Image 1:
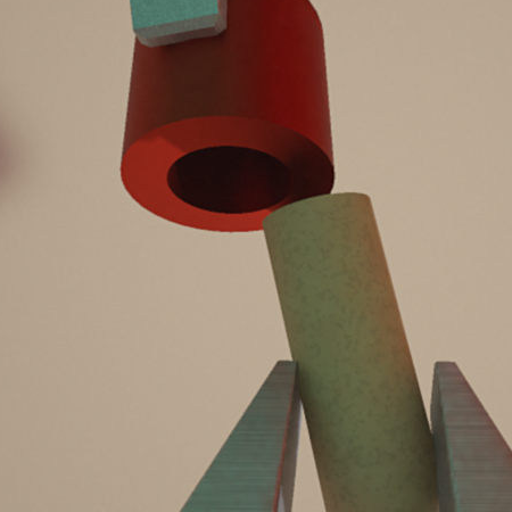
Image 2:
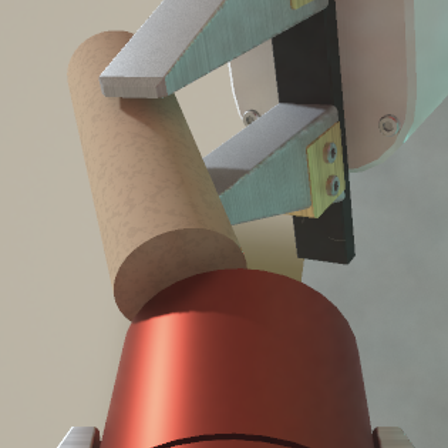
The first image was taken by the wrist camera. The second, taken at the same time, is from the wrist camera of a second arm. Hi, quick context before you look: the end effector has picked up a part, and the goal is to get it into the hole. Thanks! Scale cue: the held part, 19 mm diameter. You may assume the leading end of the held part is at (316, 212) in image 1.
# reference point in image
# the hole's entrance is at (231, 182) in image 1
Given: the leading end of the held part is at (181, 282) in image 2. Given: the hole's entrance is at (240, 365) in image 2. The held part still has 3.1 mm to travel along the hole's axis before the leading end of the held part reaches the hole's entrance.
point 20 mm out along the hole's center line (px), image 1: (229, 296)
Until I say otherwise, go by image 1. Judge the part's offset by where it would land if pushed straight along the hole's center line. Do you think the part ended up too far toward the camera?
No
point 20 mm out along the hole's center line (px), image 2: (242, 284)
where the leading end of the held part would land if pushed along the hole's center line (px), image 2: (179, 296)
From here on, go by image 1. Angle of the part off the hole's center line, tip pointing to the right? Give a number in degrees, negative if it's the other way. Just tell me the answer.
-11
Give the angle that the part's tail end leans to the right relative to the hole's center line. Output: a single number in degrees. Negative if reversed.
11
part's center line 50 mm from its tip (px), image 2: (125, 108)
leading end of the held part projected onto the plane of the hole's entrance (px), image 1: (315, 196)
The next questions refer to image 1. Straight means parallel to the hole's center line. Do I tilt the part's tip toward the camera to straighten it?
No.
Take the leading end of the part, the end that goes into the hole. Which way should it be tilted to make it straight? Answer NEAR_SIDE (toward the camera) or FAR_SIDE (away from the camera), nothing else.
FAR_SIDE
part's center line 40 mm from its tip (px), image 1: (374, 449)
